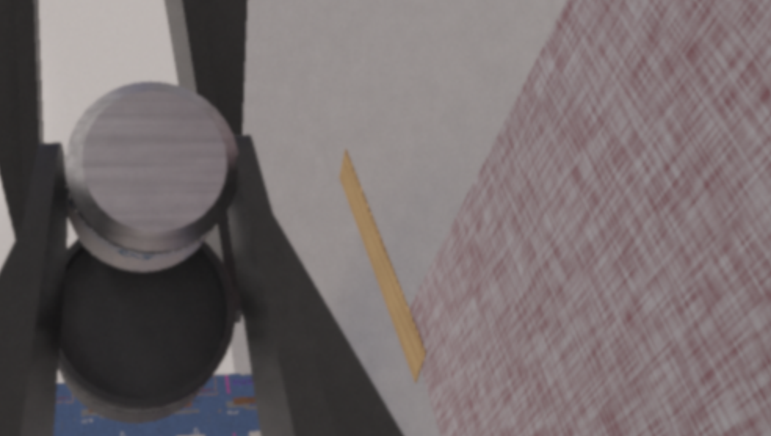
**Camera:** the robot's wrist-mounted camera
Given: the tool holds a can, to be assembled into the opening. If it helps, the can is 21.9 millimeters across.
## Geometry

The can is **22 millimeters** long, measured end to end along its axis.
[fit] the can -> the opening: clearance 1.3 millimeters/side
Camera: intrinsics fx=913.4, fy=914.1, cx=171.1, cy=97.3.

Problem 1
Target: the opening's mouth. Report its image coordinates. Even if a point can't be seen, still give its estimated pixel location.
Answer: (140, 307)
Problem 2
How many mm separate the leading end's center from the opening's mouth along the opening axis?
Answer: Hard to tell from nearly end-on: roughly 0 to 10 mm. A side view would settle it.
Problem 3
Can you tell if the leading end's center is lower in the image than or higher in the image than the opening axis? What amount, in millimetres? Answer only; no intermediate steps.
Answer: 15.5 mm higher
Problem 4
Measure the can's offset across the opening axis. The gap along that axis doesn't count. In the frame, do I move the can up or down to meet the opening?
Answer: down
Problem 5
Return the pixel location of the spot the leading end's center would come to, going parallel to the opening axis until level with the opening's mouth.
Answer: (140, 201)
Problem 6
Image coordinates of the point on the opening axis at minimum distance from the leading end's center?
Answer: (140, 305)
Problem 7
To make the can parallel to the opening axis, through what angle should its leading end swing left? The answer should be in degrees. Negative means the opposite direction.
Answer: -3
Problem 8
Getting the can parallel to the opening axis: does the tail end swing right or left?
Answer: Left
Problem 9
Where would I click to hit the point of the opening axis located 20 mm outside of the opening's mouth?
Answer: (144, 274)
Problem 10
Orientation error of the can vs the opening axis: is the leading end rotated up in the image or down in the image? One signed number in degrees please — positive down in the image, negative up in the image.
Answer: -5
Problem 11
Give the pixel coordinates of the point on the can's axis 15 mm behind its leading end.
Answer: (149, 173)
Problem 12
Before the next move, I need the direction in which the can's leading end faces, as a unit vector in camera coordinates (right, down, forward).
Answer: [-0.11, 0.32, 0.94]
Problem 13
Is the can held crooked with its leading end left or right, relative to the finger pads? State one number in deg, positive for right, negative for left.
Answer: -6
